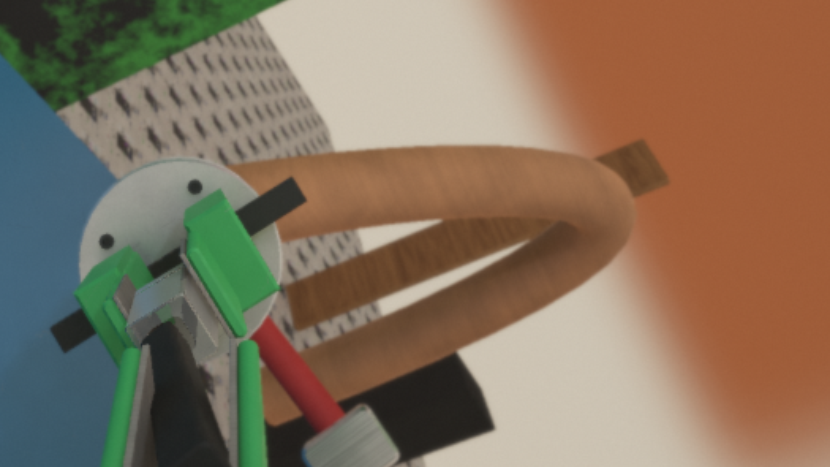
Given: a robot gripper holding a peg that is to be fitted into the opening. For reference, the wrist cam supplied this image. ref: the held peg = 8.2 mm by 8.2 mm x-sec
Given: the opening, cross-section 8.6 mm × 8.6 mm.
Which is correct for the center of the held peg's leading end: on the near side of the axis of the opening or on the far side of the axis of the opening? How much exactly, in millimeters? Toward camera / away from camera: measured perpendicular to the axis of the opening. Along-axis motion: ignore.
Near side, 1.2 mm

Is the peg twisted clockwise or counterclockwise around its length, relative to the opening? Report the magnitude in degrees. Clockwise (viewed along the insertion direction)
Counterclockwise, 4 degrees

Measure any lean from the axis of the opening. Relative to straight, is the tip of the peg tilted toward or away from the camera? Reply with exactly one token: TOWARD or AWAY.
AWAY

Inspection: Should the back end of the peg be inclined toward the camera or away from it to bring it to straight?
The back end should be inclined 9° away from the camera.

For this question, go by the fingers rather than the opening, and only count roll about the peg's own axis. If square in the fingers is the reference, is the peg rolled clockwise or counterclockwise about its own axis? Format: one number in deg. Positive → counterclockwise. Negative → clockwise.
+32

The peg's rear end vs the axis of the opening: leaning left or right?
Right

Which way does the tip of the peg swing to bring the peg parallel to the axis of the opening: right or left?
Right

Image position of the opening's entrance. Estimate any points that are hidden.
[171, 339]

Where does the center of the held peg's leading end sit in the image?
[165, 346]

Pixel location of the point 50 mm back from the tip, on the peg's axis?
[184, 422]

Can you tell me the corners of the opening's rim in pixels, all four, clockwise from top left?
[144, 333], [178, 313], [198, 345], [165, 366]

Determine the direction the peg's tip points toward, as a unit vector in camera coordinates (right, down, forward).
[-0.14, 0.06, 0.99]

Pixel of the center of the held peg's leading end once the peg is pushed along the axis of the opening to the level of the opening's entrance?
[167, 333]

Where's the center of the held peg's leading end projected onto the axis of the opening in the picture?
[169, 352]

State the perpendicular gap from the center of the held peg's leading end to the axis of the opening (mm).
1.7 mm
